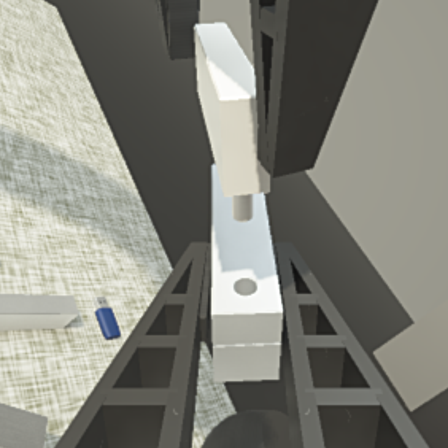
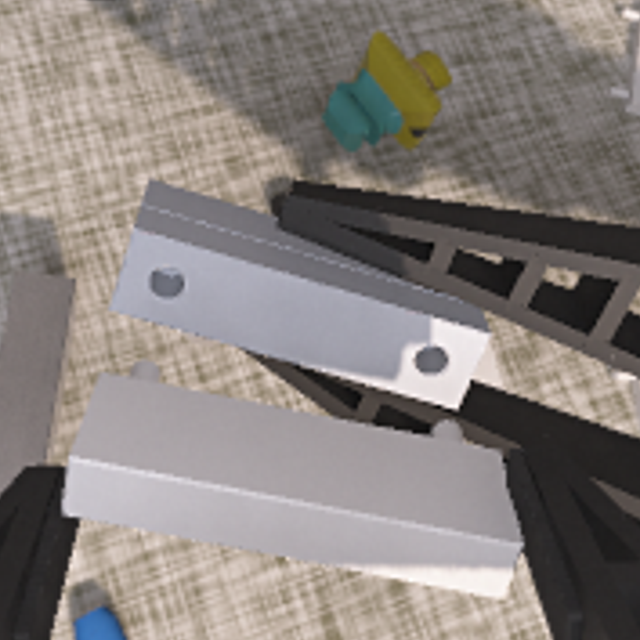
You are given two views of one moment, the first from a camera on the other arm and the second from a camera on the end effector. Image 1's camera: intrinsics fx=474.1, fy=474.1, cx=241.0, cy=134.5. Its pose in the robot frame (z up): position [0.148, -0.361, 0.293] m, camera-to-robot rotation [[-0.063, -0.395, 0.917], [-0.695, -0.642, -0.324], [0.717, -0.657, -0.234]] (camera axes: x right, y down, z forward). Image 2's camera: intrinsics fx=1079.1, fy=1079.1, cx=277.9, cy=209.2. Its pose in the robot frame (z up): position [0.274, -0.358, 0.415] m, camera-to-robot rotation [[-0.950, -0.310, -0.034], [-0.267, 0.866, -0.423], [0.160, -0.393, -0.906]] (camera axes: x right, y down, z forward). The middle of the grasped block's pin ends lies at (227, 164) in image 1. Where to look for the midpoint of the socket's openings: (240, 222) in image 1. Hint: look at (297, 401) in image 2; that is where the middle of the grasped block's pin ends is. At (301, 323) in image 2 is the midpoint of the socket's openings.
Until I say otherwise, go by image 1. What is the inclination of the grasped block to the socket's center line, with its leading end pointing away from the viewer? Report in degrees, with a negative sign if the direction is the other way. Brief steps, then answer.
Leading end at (227, 164)
20 mm back along its center line: (224, 91)
If it were straight, that would be at (226, 92)
The difference has a component of 1.2 px away from the viewer
At about 1.65 px/mm, that's 1.2 / 1.65 = 0.7 mm
Its rear end leans asin(0.7 / 20) = 2° that way, so its leading end points toward the viewer
Final answer: -2
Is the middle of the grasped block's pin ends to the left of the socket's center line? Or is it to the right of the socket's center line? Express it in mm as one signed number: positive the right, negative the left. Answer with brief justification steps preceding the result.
Leading end at (227, 164), socket at (240, 222)
Gap along the axis ≈ 18.7 mm
Pushed straight in, it lands at (228, 223)
Its miss has a component of 12.1 px to the left
Scale that way ≈ 3.64 px/mm
Offset = 12.1 / 3.64 = 3.3 mm
Final answer: -3.3
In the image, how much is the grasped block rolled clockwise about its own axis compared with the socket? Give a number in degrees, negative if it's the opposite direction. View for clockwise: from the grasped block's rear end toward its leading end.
-7
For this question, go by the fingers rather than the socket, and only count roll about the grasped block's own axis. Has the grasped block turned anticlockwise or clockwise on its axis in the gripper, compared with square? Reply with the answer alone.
Clockwise
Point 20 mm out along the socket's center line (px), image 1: (240, 160)
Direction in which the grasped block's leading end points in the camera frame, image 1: [0.02, 0.90, 0.44]
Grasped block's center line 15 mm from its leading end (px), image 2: (294, 460)
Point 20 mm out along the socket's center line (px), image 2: (303, 386)
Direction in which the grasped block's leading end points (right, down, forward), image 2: [0.04, -0.38, 0.92]
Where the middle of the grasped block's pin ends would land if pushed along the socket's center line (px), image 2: (295, 340)
